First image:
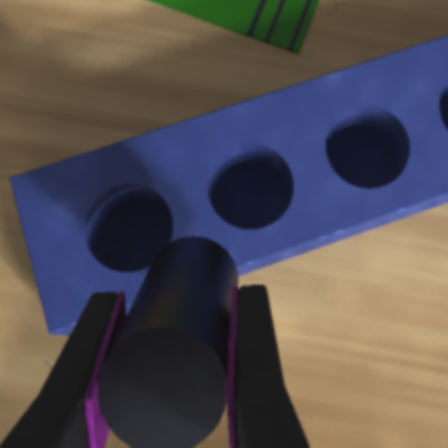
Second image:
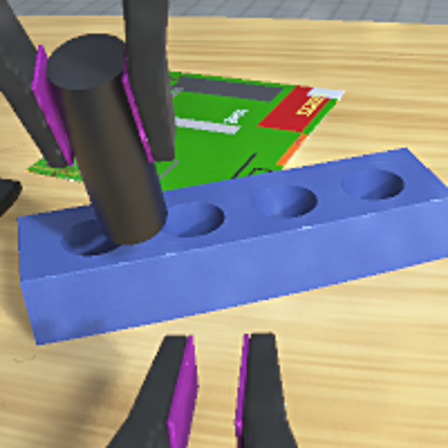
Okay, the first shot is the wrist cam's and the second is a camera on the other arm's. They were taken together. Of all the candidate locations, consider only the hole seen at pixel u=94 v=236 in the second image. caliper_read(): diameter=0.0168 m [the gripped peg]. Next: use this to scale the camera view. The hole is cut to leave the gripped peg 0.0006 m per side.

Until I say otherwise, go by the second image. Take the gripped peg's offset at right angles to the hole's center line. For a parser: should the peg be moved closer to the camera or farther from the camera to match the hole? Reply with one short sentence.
It should be moved farther from the camera.
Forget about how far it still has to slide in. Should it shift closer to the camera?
No
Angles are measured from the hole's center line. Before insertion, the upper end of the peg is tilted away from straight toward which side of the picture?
Left
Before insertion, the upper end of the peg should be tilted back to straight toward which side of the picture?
Right
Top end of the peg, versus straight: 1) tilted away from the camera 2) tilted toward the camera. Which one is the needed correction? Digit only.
1
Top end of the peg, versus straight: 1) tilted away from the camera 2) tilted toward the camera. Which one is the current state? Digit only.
2
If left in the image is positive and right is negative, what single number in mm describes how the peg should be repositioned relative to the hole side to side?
+10.4 mm
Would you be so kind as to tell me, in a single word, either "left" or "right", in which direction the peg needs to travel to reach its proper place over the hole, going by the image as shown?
left
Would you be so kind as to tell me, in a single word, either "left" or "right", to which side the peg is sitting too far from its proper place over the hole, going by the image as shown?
right
